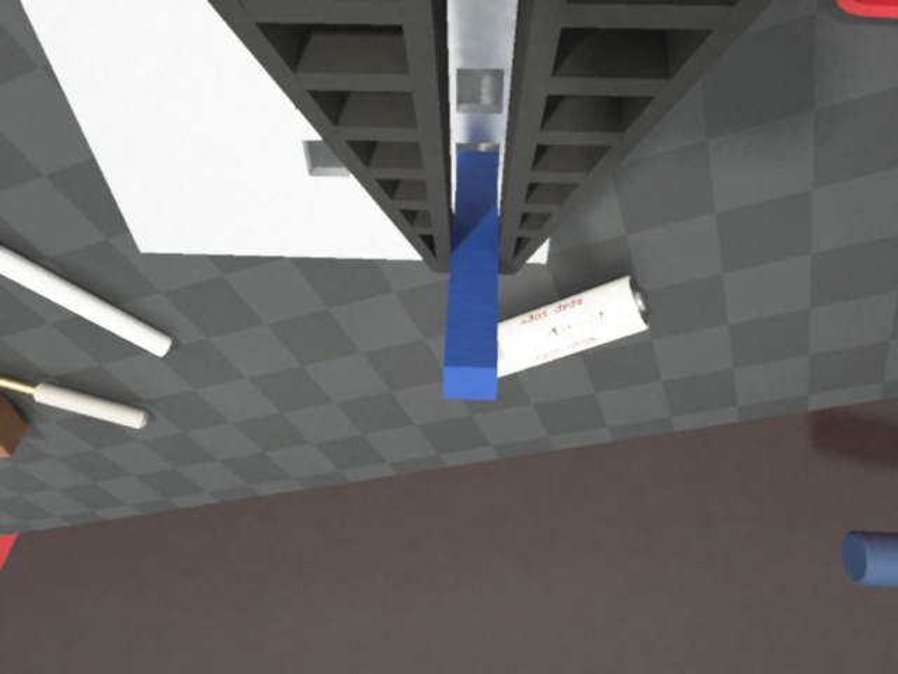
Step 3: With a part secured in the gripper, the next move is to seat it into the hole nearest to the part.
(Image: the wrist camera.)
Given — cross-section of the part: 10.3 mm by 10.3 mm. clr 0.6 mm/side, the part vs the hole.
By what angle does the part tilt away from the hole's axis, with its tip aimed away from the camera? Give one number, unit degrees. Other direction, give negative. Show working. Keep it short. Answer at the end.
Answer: Tip at (477, 168)
50 mm back along its center line: (472, 308)
If it were straight, that would be at (472, 308)
The difference has a component of 0.0 px further from the camera
At about 3.22 px/mm, that's 0.0 / 3.22 = 0.0 mm
Its rear end leans asin(0.0 / 50) = 0° that way
Answer: 0
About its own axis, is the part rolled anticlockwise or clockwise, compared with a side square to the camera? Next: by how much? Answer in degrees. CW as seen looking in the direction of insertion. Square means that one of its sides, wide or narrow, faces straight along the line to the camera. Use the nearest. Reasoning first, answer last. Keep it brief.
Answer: Across its tip, its midline runs from (457, 167) to (496, 168)
Square to the camera, that would run from (457, 167) to (496, 168)
So it's rolled about 0°
Answer: 0°
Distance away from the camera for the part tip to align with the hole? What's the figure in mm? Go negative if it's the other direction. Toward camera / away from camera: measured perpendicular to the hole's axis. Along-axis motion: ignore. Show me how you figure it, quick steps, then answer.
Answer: Tip at (477, 168), hole at (477, 162)
Gap along the axis ≈ 1.8 mm
Pushed straight in, it lands at (477, 164)
Its miss has a component of 1.7 px further from the camera
Scale that way ≈ 3.24 px/mm
Offset = 1.7 / 3.24 = 0.5 mm
Answer: -0.5
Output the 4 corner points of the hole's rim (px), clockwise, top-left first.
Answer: (455, 142), (500, 143), (498, 180), (455, 179)
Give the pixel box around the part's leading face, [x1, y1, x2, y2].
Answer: [457, 150, 497, 184]
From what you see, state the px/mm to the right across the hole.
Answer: 3.8
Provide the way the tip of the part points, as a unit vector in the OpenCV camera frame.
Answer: [0.05, -0.76, 0.65]
